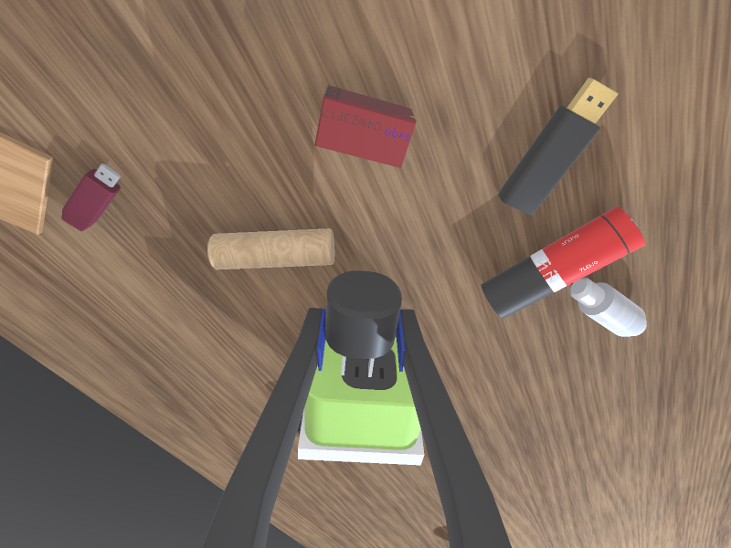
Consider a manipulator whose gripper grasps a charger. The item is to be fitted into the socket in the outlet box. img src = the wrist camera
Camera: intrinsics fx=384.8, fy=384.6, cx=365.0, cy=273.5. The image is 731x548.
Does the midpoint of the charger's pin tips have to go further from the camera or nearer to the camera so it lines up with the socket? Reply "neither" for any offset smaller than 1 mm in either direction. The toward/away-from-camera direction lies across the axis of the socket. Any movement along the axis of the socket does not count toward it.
further

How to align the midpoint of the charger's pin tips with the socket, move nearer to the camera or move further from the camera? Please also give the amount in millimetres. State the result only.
further, 10 mm

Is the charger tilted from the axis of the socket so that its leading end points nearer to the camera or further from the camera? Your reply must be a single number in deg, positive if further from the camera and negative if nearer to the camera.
0
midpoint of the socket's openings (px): x=369, y=364
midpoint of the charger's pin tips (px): x=356, y=362
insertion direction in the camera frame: [-0.09, 0.80, 0.59]
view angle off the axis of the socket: 40 degrees
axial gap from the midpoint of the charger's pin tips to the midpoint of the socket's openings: 12 mm
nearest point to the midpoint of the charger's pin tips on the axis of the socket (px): x=371, y=349
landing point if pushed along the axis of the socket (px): x=354, y=378
